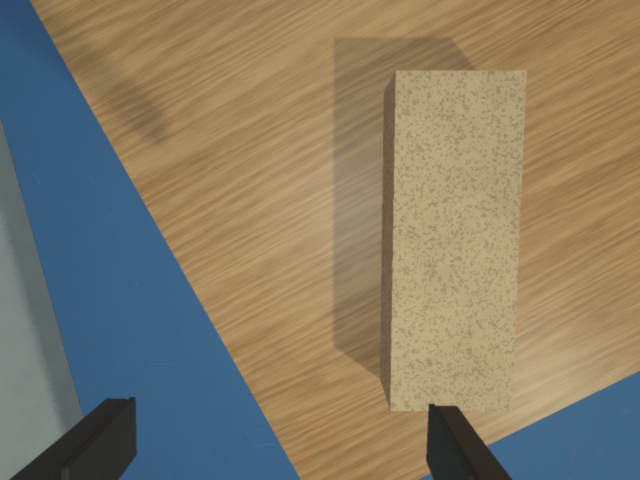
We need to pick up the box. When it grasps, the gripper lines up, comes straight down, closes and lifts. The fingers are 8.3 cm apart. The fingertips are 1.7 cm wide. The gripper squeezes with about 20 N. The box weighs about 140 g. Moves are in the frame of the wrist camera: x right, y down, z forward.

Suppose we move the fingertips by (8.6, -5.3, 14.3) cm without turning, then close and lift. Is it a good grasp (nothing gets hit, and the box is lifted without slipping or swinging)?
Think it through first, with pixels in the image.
Open fingertips: (373, 240) and (506, 243)
Their height above the table: 1.2 cm
Way in: clear.
The fingers overlap it by 3.1 cm from their tips.
Width at the pads: 6.9 cm
Once gripped, the pads press on it head-on.
Weight: about 140 g
Center of mass: (444, 243), 0.1 cm horizontally from the middle of where it's gripped
The pads can hold that.
Answer: Yes
